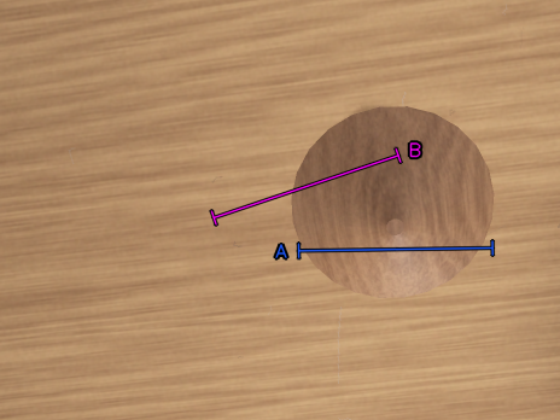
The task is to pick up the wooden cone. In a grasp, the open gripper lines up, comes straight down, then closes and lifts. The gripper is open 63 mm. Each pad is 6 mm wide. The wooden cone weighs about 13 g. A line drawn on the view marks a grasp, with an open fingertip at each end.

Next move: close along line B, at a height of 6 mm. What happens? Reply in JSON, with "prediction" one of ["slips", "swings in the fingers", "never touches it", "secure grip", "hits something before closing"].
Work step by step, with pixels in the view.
Open fingertips: [213, 217] and [398, 155]
Way in: a finger hits the wooden cone at [400, 162].
Answer: {"prediction": "hits something before closing"}
